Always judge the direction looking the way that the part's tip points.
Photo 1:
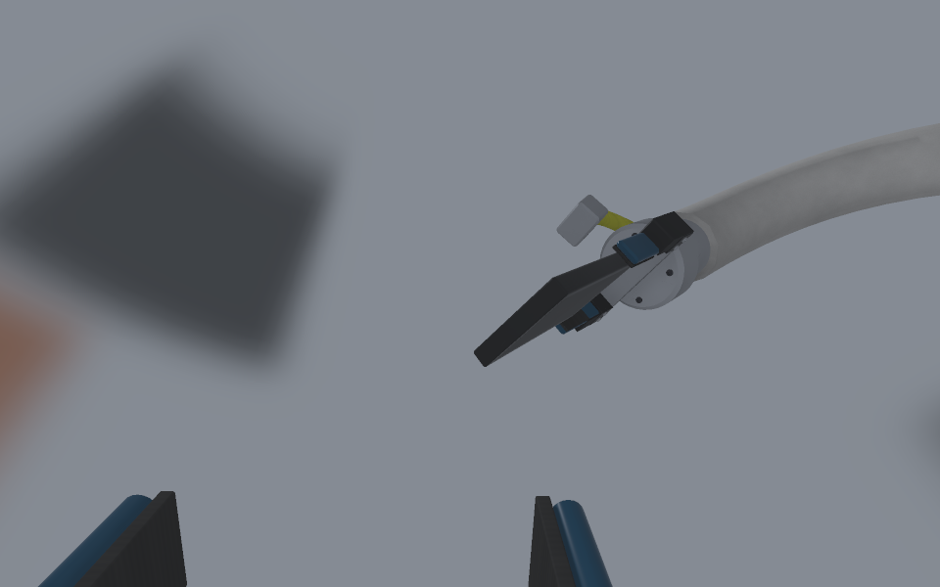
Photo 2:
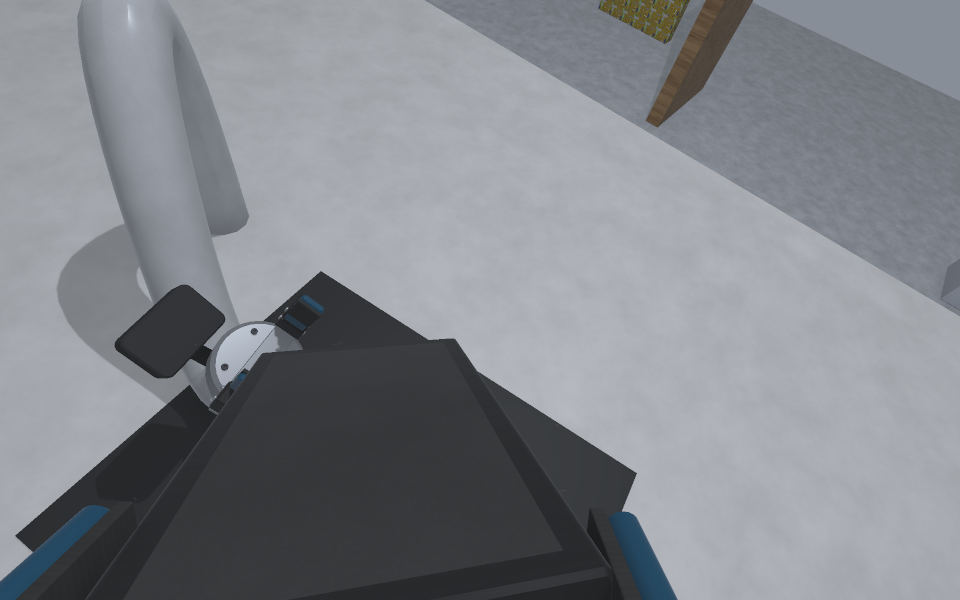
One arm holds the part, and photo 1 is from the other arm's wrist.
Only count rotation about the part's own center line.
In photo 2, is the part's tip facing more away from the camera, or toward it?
Away
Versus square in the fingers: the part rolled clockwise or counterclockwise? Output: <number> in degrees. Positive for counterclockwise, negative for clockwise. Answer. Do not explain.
3
